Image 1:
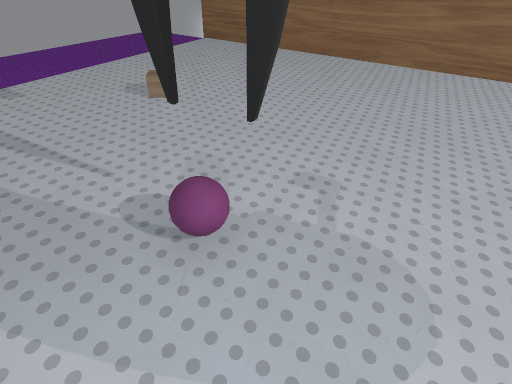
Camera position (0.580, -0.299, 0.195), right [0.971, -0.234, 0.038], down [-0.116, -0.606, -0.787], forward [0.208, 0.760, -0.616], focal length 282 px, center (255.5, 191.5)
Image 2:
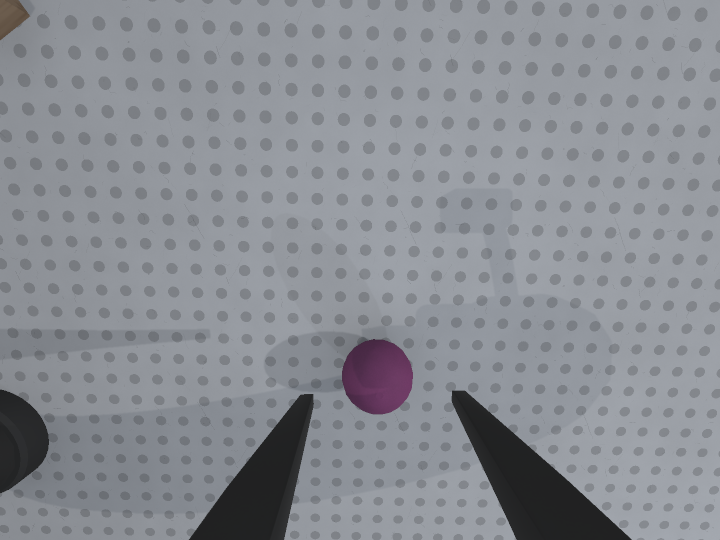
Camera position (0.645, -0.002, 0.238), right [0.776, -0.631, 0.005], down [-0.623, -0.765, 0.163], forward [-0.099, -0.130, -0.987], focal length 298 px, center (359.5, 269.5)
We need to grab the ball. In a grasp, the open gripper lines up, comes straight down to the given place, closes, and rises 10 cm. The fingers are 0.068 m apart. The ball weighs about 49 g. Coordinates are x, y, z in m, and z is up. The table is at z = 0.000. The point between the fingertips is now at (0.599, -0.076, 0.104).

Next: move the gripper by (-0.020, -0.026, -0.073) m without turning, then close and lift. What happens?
It's held firmly, and lifts cleanly.

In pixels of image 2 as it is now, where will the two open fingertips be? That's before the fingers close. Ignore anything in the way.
(331, 381) and (421, 379)

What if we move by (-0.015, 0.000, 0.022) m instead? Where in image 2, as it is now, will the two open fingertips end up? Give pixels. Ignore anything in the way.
(279, 450) and (439, 446)

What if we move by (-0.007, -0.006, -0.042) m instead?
(321, 373) and (428, 371)

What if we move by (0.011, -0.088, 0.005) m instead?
(440, 515) and (573, 512)

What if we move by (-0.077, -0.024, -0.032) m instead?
(254, 466) and (361, 464)

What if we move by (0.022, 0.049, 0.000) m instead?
(279, 296) and (426, 293)

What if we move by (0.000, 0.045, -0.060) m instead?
(283, 298) and (384, 296)

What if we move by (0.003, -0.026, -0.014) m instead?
(351, 414) and (475, 411)
